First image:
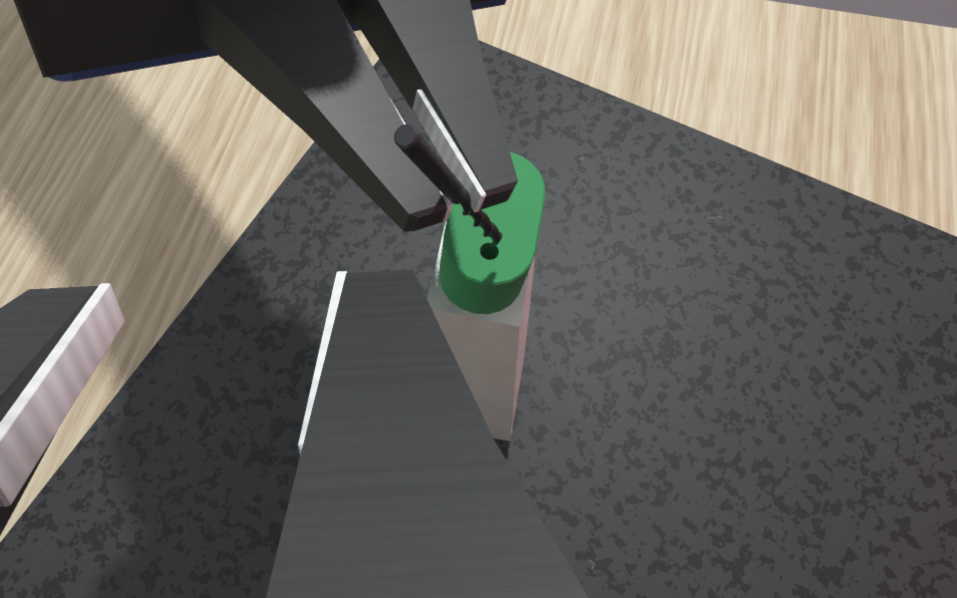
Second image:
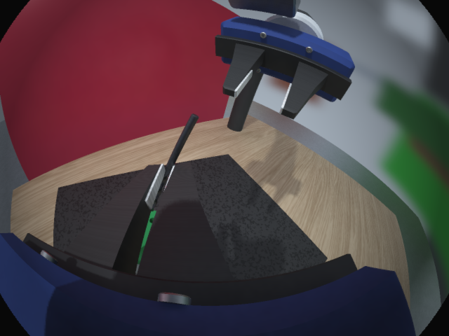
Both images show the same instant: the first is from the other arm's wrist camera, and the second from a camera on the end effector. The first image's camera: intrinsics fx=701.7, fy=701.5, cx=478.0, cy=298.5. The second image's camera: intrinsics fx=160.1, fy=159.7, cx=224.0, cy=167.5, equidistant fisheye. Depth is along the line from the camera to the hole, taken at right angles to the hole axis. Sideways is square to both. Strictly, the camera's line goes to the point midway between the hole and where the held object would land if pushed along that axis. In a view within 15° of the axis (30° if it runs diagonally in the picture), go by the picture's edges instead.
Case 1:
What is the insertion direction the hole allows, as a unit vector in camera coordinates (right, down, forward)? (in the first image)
[-0.11, 0.38, 0.92]
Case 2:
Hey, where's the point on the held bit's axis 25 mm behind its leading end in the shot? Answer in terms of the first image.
(470, 208)
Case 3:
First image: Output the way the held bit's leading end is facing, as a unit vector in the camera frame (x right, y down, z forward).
[0.22, 0.14, 0.96]
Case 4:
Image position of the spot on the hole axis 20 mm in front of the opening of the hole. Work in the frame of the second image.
(146, 197)
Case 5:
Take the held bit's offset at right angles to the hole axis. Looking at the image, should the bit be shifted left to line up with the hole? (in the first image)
Yes
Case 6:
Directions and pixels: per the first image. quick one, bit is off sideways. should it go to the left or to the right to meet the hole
to the left
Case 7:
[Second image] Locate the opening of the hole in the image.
(152, 220)
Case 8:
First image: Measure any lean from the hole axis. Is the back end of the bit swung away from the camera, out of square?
No
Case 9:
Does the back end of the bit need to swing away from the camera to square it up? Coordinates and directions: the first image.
Yes
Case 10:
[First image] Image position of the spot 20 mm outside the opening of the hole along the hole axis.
(501, 207)
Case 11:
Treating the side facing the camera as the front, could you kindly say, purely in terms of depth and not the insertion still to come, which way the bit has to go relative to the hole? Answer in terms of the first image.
Toward the back
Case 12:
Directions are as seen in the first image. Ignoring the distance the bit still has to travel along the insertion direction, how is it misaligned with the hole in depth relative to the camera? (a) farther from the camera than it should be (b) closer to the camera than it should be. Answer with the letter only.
b
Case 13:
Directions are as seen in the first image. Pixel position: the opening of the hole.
(489, 251)
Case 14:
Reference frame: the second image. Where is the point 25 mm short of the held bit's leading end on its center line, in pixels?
(163, 180)
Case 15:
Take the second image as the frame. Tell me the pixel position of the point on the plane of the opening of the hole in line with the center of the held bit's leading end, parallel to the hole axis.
(153, 218)
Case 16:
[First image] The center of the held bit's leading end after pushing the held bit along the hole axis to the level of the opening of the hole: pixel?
(492, 255)
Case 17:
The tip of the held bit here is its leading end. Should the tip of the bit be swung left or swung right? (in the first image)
It should be swung left.
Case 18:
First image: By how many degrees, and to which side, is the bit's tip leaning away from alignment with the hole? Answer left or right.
15 degrees, right
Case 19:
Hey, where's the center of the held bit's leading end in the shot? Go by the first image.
(497, 239)
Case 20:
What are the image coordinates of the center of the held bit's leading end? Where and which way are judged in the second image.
(150, 210)
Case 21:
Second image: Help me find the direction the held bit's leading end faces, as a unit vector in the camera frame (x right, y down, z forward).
[-0.52, 0.76, 0.40]
